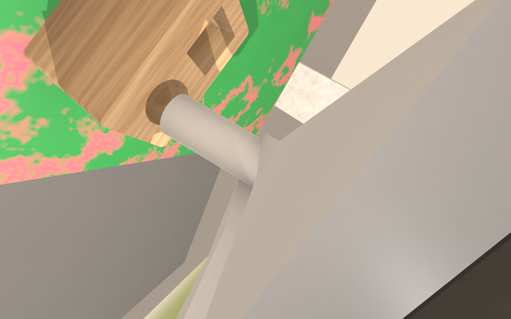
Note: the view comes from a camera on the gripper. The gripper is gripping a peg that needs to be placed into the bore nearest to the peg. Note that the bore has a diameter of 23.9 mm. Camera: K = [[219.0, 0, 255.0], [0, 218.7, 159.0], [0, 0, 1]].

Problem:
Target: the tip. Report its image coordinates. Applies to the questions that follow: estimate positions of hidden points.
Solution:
[175, 114]

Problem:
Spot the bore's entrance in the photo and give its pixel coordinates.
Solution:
[168, 103]

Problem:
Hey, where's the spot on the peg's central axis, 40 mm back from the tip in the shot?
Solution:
[247, 156]

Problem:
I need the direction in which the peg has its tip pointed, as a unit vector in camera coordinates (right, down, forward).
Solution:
[-0.86, -0.51, 0.07]

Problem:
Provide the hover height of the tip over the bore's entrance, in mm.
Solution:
5.3 mm

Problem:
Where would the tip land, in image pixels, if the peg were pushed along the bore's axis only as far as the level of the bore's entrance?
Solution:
[168, 108]

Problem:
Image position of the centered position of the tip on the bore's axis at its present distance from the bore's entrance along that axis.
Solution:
[176, 109]

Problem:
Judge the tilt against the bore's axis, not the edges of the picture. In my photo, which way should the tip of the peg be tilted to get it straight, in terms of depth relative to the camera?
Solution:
Away from the camera

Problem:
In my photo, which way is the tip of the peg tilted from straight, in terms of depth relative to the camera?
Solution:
Toward the camera

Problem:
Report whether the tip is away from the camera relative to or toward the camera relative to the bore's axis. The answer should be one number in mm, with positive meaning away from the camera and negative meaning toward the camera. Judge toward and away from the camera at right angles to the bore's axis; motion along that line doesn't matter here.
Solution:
2.2

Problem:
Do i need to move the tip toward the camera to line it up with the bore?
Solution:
Yes
